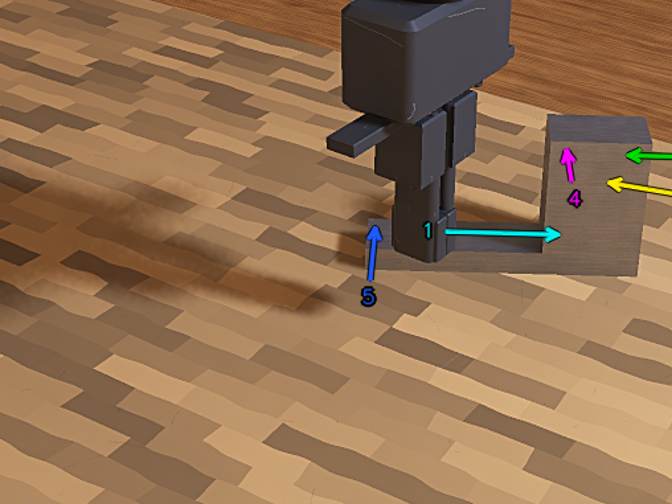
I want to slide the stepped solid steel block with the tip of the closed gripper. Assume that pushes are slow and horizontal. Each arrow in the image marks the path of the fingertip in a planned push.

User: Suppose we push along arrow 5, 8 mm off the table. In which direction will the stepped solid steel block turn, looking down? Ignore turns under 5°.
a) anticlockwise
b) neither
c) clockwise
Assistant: c
